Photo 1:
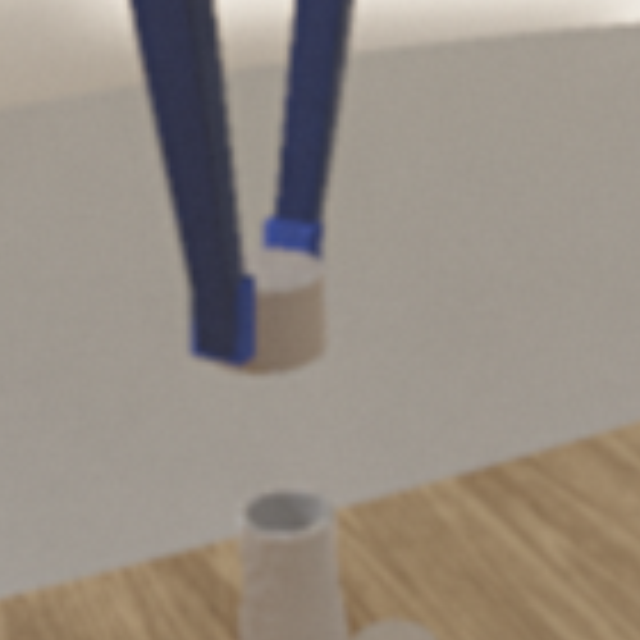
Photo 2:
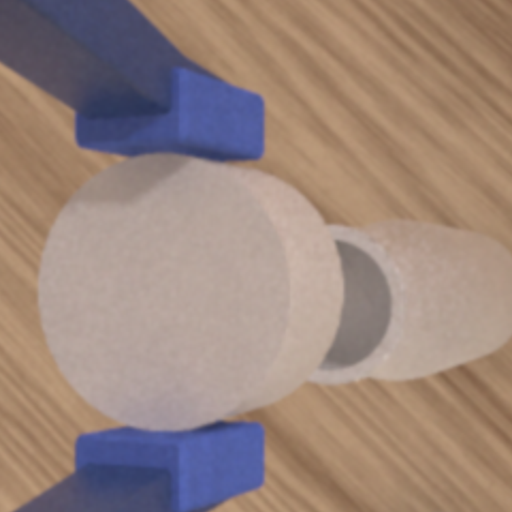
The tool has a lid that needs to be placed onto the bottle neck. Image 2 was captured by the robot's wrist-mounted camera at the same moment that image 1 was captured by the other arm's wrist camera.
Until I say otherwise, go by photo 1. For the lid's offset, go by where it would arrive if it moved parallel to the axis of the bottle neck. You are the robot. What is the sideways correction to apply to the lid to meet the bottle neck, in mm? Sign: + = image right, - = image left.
+2 mm

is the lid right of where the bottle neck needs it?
no

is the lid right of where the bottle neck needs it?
no

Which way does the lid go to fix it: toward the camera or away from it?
Away from the camera, 2 mm.

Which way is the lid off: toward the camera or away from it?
Toward the camera, 2 mm.
